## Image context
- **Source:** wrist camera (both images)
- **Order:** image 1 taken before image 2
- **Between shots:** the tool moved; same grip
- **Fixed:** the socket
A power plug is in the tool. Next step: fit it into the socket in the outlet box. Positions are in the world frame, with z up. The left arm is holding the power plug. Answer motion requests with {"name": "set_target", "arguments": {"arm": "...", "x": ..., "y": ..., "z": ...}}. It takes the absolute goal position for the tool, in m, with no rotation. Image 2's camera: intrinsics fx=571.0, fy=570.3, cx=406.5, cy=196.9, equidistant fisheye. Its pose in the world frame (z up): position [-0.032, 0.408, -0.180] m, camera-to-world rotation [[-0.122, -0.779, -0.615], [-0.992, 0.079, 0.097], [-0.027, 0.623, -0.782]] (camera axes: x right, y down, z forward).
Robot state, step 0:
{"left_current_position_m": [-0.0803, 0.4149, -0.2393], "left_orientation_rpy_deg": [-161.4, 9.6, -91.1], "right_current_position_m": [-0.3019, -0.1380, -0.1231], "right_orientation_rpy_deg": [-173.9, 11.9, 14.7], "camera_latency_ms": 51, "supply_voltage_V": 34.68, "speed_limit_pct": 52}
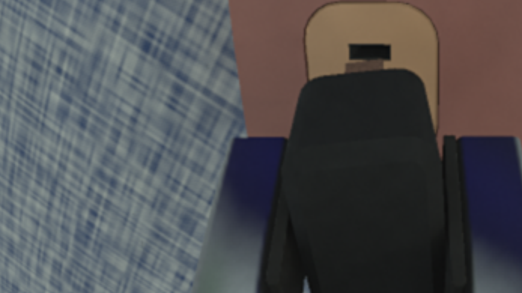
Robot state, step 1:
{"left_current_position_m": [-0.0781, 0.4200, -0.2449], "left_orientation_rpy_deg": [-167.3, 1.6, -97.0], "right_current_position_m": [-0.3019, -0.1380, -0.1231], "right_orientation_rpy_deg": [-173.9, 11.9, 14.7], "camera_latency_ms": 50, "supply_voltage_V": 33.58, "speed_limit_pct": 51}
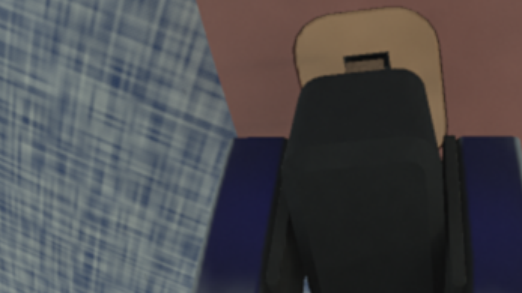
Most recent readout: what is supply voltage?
33.58 V
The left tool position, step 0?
[-0.0803, 0.4149, -0.2393]
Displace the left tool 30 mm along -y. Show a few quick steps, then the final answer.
Now at [-0.0781, 0.4200, -0.2449]
Move by [0.0000, -0.0300, 0.0000]
x: -0.0781 + 0.0000 = -0.0781
y: 0.4200 - 0.0300 = 0.3900
z: -0.2449 + 0.0000 = -0.2449
Answer: {"name": "set_target", "arguments": {"arm": "left", "x": -0.0781, "y": 0.3900, "z": -0.2449}}
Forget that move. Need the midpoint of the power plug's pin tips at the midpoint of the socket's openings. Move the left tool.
{"name": "set_target", "arguments": {"arm": "left", "x": -0.0801, "y": 0.4201, "z": -0.2503}}
